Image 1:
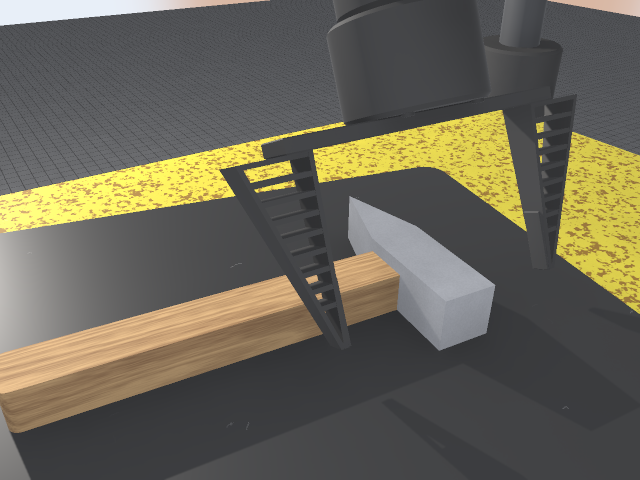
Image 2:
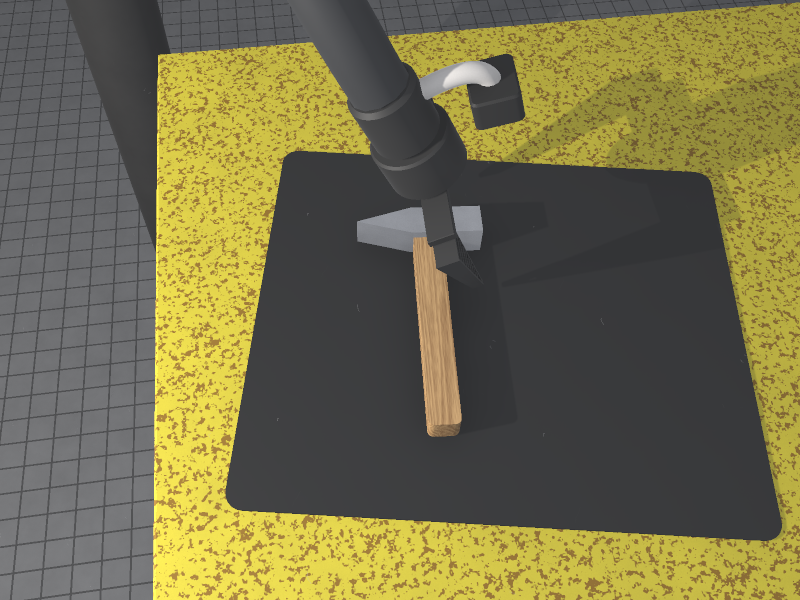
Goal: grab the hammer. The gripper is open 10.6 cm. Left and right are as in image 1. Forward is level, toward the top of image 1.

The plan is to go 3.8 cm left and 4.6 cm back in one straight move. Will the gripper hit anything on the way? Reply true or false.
true
